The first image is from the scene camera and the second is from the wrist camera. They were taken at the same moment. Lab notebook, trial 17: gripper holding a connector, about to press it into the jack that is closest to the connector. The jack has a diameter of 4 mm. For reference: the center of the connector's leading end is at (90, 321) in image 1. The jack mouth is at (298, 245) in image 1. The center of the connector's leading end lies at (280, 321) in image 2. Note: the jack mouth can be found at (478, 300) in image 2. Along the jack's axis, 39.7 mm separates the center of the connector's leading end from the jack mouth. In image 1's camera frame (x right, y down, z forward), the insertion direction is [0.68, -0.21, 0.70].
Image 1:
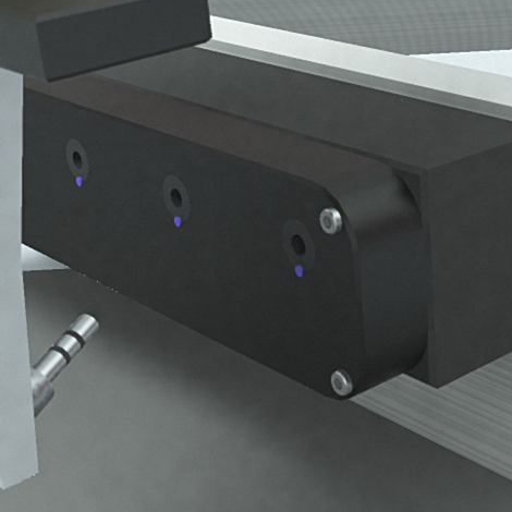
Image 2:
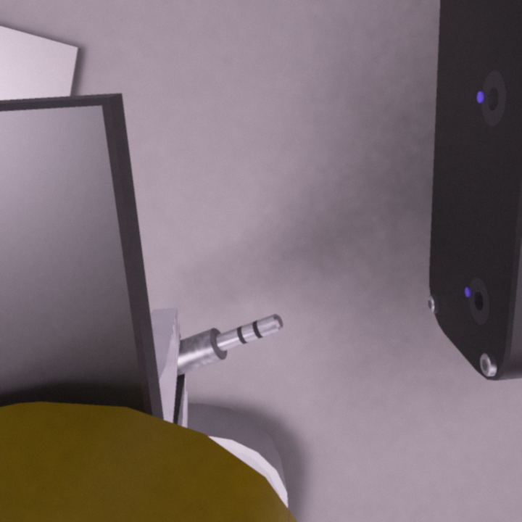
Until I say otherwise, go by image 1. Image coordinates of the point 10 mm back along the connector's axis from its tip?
(50, 365)
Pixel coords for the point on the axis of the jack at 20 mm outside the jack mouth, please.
(199, 279)
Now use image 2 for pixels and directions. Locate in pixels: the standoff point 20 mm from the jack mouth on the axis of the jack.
(379, 309)
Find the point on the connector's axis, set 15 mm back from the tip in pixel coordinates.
(214, 345)
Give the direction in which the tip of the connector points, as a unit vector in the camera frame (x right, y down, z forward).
[0.88, -0.35, -0.32]
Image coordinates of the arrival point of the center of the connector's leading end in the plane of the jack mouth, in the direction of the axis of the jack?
(478, 303)
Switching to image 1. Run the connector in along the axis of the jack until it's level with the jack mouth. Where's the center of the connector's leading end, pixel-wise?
(301, 246)
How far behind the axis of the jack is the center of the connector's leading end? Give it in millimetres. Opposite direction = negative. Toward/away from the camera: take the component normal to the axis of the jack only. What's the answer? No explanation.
-0.5
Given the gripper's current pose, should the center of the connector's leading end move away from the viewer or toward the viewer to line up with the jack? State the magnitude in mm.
0.5 mm away
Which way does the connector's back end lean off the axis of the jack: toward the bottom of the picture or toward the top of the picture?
down
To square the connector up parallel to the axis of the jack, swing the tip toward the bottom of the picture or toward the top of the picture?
down
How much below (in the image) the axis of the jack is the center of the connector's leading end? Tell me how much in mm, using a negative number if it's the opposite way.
0.4
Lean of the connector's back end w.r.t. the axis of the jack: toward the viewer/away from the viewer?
toward
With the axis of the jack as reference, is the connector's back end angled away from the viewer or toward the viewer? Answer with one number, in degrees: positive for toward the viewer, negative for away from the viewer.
15
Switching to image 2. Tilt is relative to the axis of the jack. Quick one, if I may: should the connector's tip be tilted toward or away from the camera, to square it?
Away
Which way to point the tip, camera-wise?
Away from the camera.
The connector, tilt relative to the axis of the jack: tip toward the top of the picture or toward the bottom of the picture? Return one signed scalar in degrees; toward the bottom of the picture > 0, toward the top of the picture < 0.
-14
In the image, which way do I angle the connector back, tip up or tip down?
Tip down
